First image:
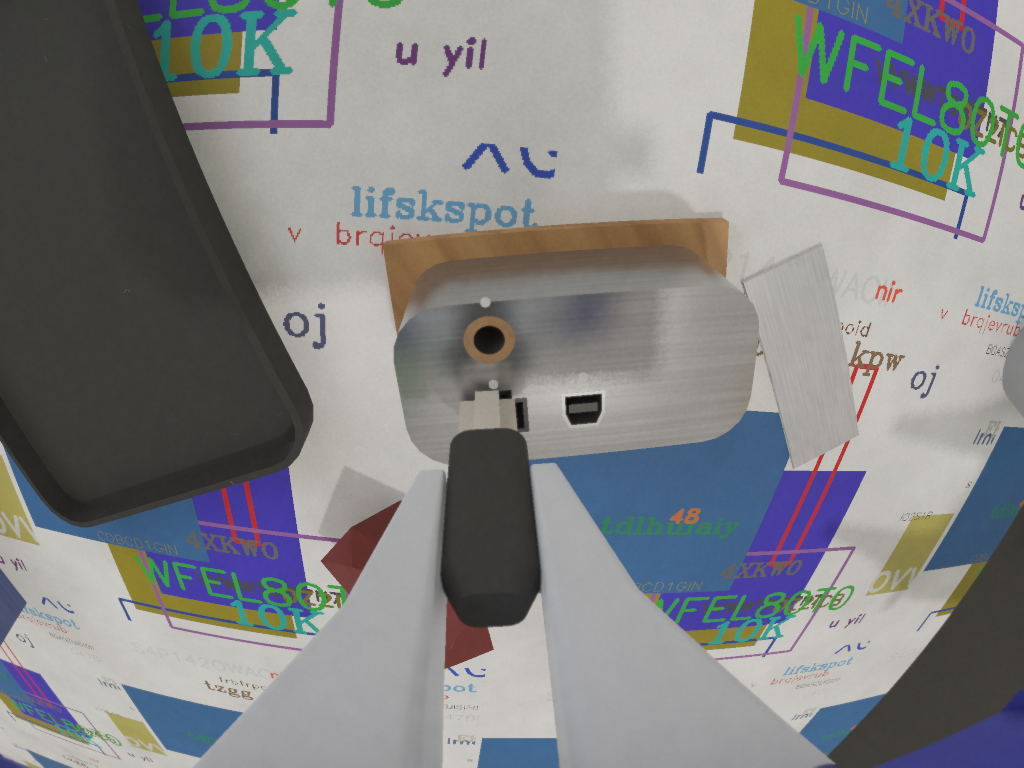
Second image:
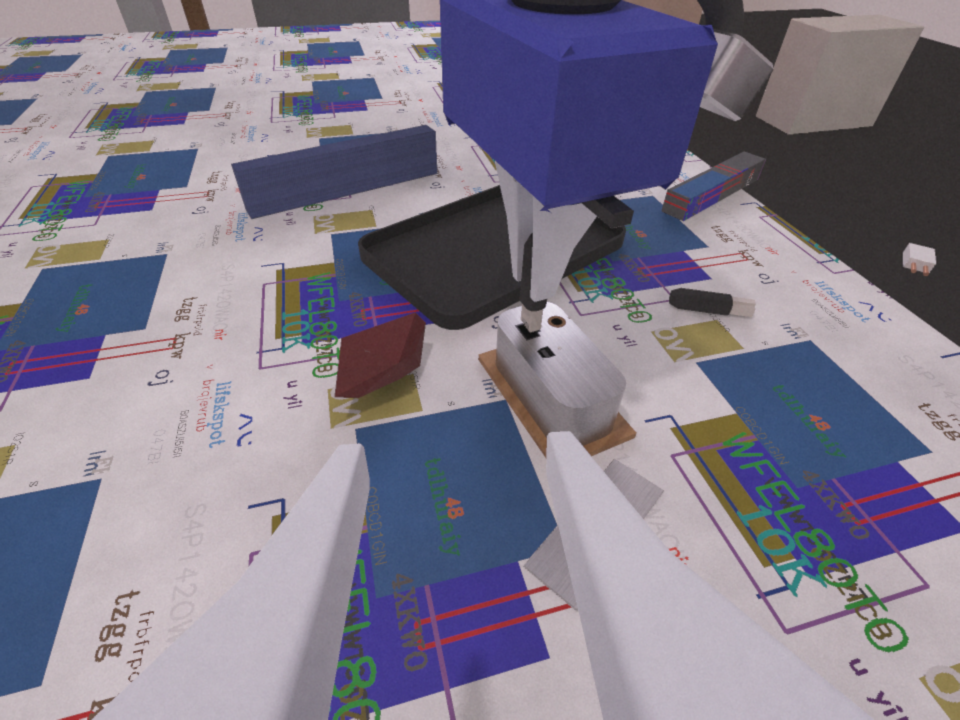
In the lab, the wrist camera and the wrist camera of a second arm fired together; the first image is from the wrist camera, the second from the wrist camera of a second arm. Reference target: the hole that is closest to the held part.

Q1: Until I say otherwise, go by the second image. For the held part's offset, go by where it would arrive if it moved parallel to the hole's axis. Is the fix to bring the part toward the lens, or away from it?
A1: Toward the lens, 3 mm.

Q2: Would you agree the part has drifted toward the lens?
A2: No

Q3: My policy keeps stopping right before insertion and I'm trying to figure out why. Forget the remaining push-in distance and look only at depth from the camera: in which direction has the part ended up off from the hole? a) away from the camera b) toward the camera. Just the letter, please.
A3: a

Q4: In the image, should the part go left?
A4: Yes

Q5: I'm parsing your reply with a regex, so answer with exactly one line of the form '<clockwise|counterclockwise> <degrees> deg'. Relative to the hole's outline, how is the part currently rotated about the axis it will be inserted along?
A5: clockwise 2 deg

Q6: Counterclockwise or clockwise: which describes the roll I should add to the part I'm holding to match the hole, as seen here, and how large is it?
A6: Counterclockwise, 2°.

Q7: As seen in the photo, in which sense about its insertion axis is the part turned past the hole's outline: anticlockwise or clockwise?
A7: clockwise
